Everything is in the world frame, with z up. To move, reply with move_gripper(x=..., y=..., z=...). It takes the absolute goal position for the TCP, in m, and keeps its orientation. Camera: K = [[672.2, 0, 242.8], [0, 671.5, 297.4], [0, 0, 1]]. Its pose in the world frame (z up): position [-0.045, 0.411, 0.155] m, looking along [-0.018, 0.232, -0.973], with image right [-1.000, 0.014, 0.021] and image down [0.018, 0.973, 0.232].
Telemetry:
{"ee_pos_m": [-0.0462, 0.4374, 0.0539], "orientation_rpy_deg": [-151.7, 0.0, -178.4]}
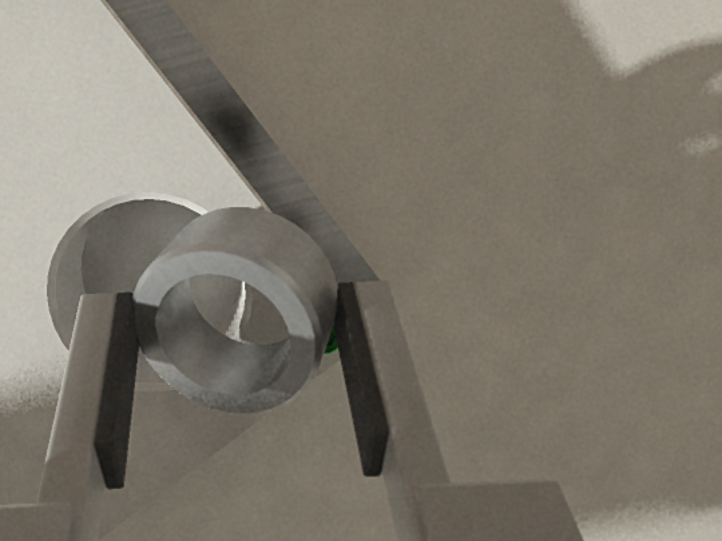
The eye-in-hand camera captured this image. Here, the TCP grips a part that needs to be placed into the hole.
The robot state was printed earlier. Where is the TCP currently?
[-0.0462, 0.4374, 0.0539]
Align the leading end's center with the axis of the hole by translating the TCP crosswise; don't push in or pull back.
move_gripper(x=-0.0291, y=0.4397, z=0.0539)
